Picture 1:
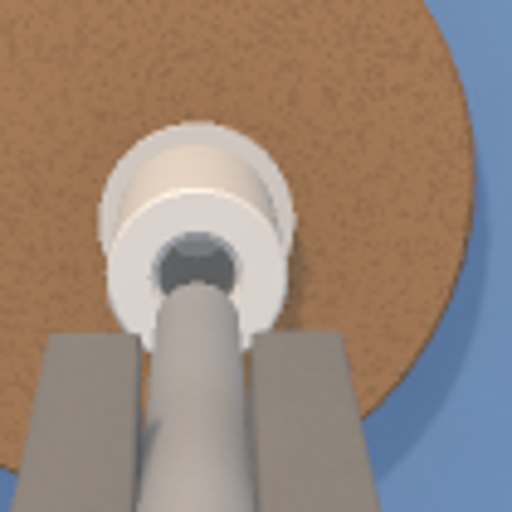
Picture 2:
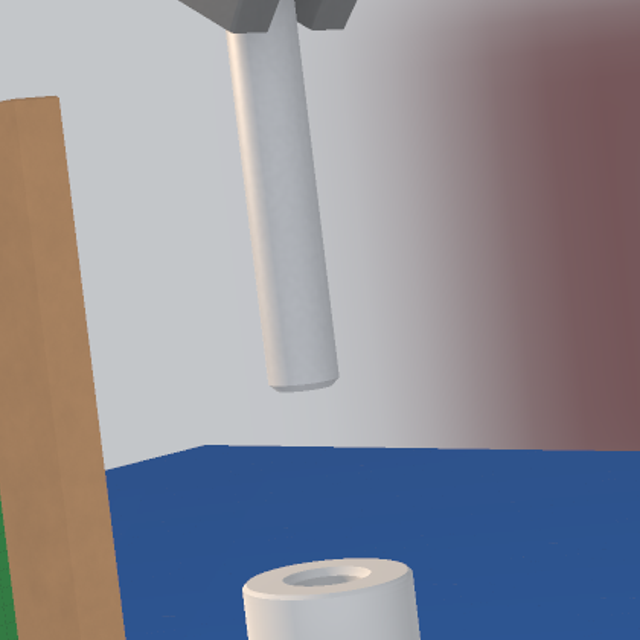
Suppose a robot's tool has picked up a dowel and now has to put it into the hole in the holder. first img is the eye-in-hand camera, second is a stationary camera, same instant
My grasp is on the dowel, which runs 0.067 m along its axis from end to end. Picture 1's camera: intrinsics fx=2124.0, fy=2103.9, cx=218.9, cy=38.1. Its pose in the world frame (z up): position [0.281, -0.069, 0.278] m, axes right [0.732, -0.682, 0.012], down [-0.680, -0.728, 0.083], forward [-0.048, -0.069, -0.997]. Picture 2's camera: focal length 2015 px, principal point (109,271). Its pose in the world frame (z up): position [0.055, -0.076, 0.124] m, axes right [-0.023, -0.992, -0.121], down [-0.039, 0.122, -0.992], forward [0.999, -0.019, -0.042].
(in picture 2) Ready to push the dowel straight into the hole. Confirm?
Yes. It's lined up and straight, so guide it straight in.
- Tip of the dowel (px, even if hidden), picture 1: (197,322)
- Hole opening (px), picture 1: (197,278)
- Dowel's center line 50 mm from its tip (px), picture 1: (196,498)
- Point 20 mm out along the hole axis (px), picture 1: (197,324)
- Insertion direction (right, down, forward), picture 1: [-0.01, -0.08, 1.00]
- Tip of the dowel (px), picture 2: (304,387)
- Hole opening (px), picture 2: (326,576)
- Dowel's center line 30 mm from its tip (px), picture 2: (268,87)
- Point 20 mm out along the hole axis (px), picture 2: (303,378)
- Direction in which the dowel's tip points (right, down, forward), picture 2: [0.12, 0.99, 0.04]
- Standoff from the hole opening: 19 mm
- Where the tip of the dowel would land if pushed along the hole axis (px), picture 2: (326,576)
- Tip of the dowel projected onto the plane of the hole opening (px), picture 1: (197,278)
